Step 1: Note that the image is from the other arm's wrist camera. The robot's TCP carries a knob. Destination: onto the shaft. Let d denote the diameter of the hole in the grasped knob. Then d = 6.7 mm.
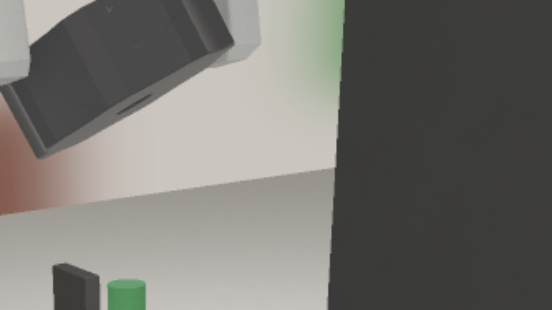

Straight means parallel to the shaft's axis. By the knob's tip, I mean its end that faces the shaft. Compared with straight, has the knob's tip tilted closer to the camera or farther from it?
Closer to the camera.

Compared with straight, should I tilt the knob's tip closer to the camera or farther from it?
Farther from the camera.

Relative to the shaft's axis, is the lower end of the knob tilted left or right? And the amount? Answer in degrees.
right, 27.4°

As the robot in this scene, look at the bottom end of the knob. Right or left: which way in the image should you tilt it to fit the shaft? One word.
left

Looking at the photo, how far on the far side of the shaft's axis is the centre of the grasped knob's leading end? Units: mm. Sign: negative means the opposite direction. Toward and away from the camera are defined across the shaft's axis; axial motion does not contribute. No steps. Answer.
1.2

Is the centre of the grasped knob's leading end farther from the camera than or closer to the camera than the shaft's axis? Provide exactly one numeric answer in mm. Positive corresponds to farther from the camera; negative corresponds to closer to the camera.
1.2

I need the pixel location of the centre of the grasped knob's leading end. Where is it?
(134, 104)

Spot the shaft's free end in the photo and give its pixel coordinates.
(126, 283)

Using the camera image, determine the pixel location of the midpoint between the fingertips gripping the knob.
(118, 72)

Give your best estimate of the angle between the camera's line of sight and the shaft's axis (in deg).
75.3°

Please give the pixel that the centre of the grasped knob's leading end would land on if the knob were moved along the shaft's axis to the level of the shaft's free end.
(136, 281)

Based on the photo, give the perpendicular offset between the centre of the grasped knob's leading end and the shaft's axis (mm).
2.1 mm
